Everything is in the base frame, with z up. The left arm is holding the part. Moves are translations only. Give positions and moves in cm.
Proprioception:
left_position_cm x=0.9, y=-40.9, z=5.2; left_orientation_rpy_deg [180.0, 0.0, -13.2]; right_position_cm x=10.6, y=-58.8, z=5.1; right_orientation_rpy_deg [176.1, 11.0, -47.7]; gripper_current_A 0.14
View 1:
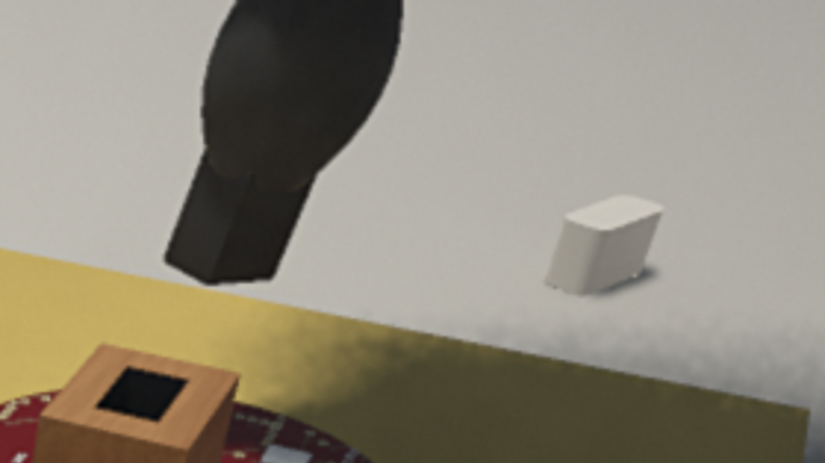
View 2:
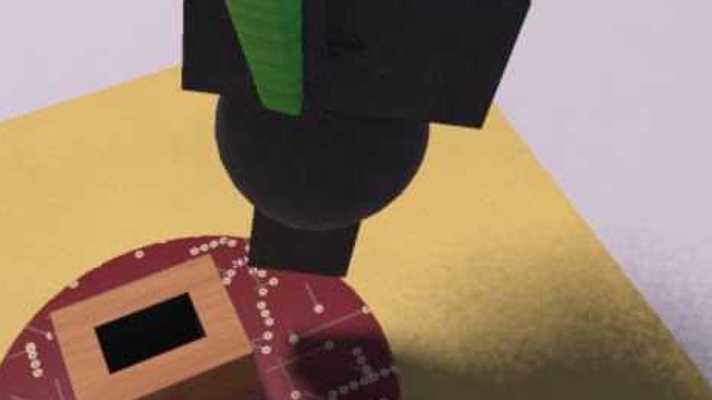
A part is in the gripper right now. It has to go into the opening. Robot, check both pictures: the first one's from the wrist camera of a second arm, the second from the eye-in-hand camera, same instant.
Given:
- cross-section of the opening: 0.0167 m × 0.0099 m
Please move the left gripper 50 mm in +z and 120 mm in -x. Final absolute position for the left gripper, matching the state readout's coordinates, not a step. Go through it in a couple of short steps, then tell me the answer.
Now at x=0.9, y=-40.9, z=5.2
Move by x=-12.0, y=0.0, z=5.0
x: 0.9 - 12.0 = -11.1
y: -40.9 + 0.0 = -40.9
z: 5.2 + 5.0 = 10.2
Final answer: x=-11.1, y=-40.9, z=10.2

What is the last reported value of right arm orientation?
[176.1, 11.0, -47.7]
